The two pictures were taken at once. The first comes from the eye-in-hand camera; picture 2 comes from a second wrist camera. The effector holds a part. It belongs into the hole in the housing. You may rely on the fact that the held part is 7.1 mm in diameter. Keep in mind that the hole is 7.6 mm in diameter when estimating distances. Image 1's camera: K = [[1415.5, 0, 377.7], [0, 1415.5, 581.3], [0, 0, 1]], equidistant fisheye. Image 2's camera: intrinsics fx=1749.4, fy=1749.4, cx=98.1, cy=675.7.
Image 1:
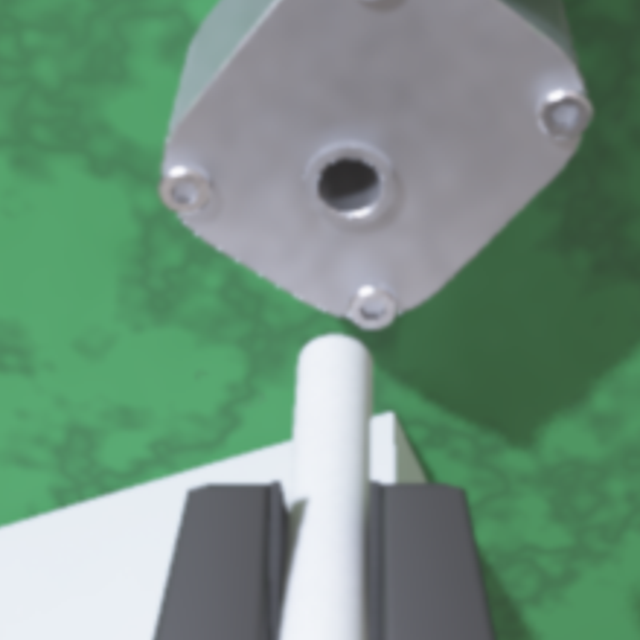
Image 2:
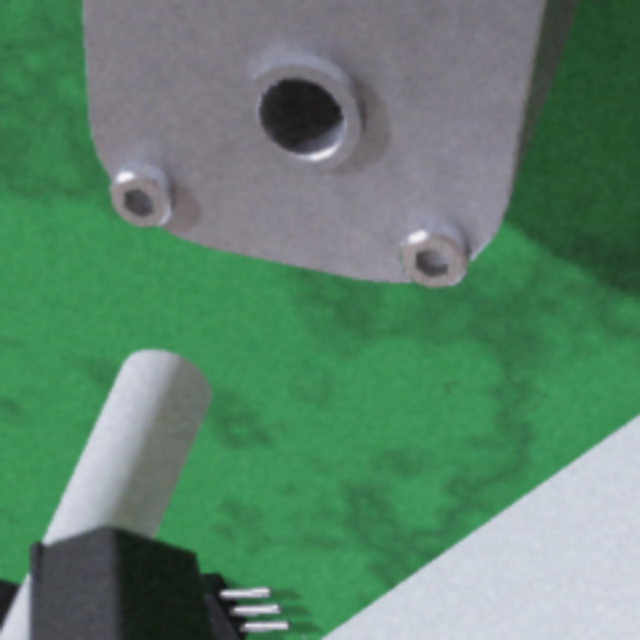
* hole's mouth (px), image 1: [349, 187]
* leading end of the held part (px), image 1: [335, 364]
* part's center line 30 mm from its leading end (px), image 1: [325, 602]
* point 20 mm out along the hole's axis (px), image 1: [346, 285]
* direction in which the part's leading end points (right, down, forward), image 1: [0.01, -0.76, 0.65]
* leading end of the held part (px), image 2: [166, 384]
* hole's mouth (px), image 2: [300, 119]
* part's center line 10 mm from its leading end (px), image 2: [124, 482]
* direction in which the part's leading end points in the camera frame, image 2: [0.33, -0.79, 0.52]
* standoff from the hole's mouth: 33.3 mm
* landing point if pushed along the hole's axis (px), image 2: [293, 123]
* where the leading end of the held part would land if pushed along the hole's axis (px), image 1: [342, 187]
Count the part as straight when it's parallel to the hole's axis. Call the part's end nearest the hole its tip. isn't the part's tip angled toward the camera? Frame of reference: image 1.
yes
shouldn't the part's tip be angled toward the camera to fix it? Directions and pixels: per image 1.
no
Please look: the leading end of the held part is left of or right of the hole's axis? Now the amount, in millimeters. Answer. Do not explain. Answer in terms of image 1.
left, 0.8 mm
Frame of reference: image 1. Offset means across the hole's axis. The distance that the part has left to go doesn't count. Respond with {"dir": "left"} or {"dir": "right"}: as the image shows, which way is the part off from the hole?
{"dir": "left"}
